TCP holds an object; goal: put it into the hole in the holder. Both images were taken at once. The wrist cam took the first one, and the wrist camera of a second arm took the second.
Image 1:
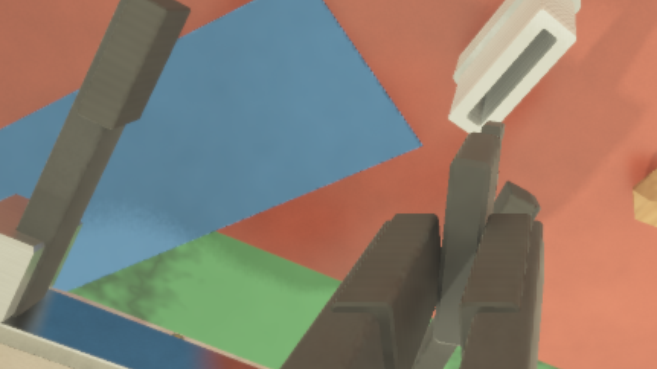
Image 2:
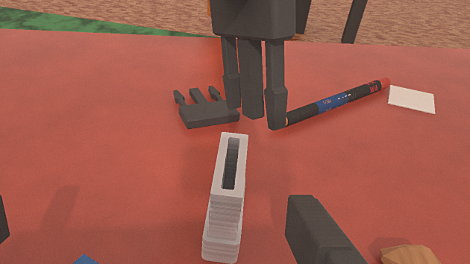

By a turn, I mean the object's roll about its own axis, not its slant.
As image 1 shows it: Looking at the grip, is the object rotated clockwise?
Yes
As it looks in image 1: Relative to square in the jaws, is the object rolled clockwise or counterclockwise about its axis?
Clockwise
